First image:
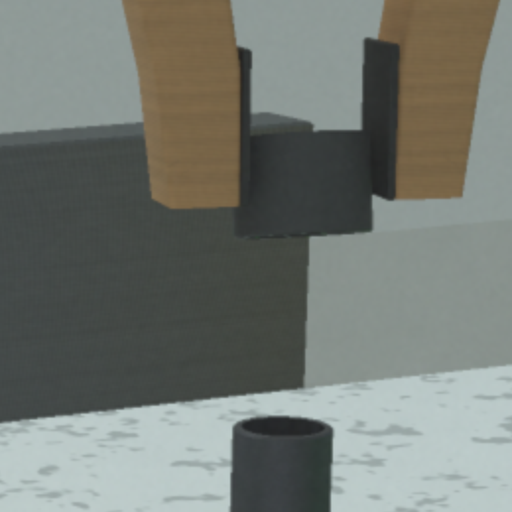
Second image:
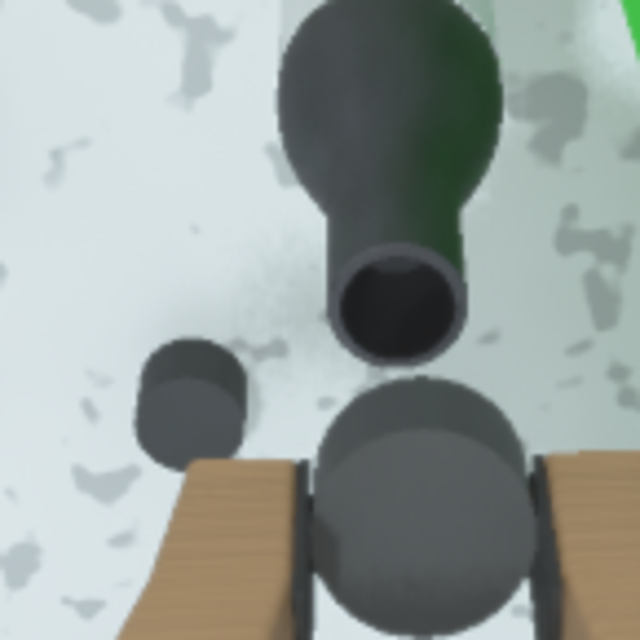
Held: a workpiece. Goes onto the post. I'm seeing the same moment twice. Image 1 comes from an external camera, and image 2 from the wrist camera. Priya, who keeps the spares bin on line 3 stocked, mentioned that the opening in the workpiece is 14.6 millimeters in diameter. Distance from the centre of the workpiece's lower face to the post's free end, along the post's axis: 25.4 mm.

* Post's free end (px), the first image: [282, 426]
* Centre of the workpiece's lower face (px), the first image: [302, 235]
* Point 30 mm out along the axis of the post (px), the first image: [290, 197]
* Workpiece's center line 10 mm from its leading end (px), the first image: [300, 156]
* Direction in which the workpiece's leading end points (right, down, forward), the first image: [0.05, 1.00, 0.06]
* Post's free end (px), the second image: [397, 309]
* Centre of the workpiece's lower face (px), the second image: [420, 476]
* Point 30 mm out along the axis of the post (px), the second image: [404, 494]
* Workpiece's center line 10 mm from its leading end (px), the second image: [422, 523]
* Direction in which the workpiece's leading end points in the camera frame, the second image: [0.01, -0.45, 0.89]
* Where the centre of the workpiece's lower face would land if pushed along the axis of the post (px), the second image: [412, 322]
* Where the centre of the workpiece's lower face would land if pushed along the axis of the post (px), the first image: [296, 429]
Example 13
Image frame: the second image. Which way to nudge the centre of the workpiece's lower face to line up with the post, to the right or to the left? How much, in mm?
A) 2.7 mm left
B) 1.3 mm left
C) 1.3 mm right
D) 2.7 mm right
B
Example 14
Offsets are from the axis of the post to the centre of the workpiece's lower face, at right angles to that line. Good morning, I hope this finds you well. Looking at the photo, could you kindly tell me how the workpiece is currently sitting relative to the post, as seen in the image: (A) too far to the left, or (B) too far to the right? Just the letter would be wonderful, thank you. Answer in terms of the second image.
B
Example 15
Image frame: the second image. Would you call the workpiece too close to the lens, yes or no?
No
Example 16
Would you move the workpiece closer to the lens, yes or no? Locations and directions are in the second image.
Yes
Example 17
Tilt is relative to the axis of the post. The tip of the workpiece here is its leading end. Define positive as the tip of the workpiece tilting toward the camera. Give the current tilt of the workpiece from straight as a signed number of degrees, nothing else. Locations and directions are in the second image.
-12
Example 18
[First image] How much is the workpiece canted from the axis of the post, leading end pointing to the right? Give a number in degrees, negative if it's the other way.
4
